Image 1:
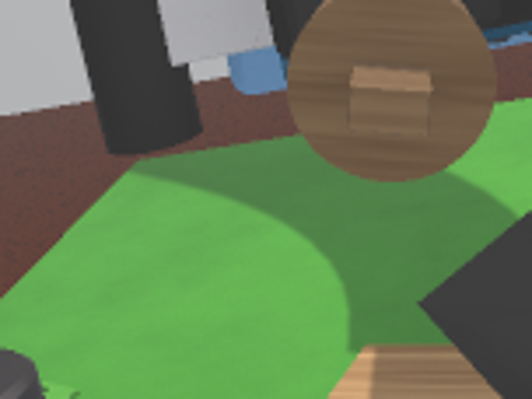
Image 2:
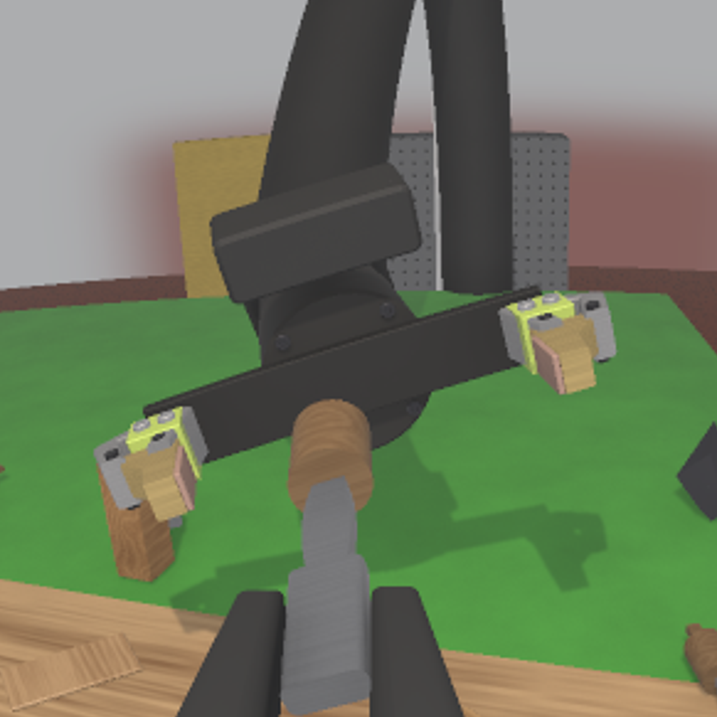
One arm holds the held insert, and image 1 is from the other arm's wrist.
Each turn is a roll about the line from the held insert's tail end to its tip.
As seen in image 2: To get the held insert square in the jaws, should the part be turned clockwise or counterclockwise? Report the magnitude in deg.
15.5 degrees clockwise
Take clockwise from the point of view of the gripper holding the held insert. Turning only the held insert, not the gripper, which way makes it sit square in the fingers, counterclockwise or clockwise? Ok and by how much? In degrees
15.5 degrees clockwise
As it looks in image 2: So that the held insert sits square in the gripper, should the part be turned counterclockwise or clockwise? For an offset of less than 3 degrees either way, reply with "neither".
Clockwise
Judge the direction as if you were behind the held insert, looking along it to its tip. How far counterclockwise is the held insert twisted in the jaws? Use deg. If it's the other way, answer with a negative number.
15.5
